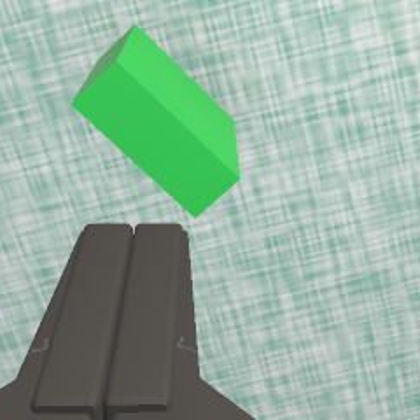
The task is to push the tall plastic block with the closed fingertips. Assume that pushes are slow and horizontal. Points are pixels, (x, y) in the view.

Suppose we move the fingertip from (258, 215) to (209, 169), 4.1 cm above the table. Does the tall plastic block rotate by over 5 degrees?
No.
